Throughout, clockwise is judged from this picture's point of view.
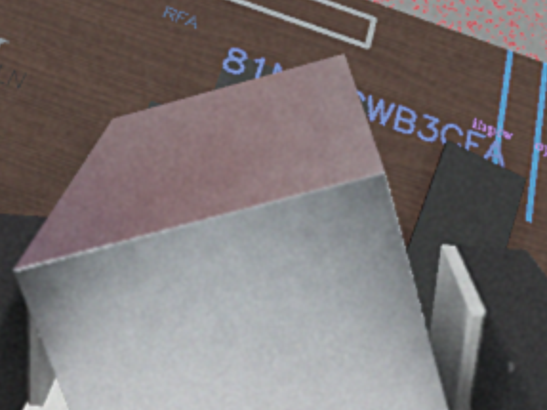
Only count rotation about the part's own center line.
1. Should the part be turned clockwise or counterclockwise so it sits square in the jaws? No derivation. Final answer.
Clockwise
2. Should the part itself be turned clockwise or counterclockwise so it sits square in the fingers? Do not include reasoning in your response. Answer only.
Clockwise
